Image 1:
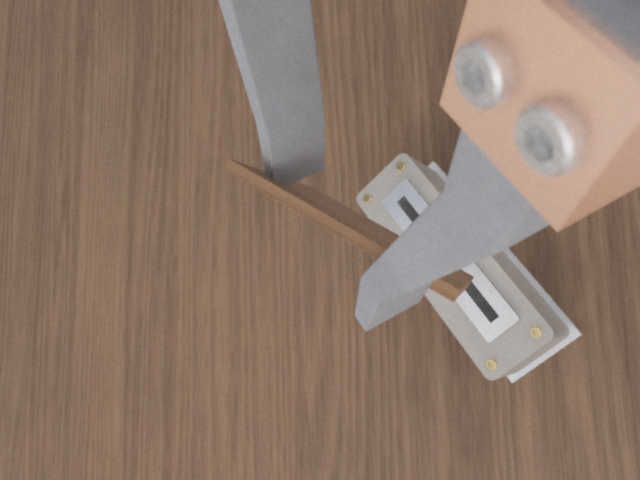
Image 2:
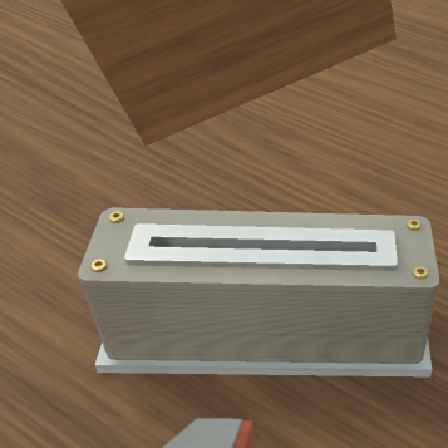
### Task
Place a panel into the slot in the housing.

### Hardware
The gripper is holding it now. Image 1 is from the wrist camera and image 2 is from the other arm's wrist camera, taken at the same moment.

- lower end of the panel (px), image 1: [387, 233]
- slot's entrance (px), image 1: [444, 255]
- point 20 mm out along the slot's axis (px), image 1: [426, 250]
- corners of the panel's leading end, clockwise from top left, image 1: [312, 187], [474, 276], [469, 285], [308, 195]
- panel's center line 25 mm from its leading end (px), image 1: [371, 231]
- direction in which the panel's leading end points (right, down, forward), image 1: [0.32, 0.03, 0.95]
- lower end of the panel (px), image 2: [271, 88]
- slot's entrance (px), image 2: [264, 244]
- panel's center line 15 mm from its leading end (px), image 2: [252, 32]
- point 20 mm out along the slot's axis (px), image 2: [260, 189]
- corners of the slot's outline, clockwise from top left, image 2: [151, 236], [376, 242], [377, 252], [148, 246]
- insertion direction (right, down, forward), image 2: [-0.05, 0.69, 0.72]
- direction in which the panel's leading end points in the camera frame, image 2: [0.18, 0.57, 0.80]
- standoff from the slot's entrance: 50.4 mm
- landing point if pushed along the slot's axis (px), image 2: [277, 244]
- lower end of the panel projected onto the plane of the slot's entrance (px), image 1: [439, 248]
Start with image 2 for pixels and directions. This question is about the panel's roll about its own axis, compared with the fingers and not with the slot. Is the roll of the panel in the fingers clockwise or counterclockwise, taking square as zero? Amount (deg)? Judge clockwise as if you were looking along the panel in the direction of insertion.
22 degrees counterclockwise
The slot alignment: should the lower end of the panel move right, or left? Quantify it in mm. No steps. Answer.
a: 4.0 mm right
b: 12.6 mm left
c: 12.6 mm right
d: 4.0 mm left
d
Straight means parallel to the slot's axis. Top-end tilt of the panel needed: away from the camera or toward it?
The top end needs tilting 7° away from the camera.
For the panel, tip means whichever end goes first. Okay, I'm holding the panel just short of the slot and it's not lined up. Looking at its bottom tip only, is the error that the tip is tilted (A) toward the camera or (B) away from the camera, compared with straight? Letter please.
B
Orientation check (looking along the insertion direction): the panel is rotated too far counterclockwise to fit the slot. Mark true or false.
True
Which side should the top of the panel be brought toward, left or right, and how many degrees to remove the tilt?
Right, 15°
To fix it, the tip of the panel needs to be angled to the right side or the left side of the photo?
It needs to be angled to the left side.
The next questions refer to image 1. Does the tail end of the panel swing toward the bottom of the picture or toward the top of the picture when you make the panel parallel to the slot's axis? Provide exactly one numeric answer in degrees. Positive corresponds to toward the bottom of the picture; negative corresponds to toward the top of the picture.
-2
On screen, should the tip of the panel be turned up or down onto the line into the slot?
down
